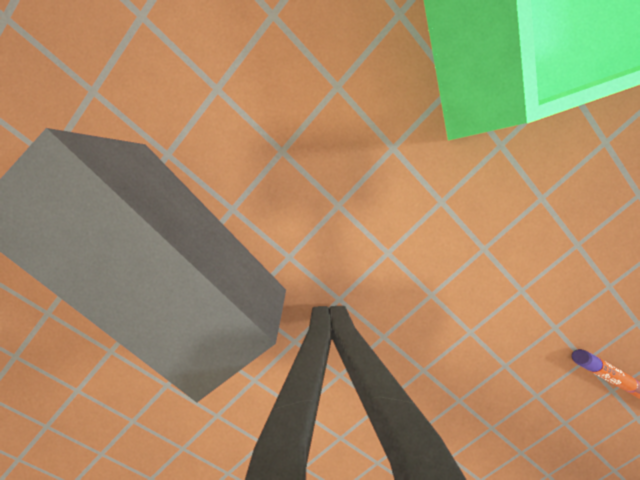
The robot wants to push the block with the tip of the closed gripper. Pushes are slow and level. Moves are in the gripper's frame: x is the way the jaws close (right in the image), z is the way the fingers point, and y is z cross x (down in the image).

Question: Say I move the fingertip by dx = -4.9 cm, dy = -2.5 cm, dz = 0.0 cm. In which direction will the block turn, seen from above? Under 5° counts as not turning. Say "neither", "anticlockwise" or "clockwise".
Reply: neither
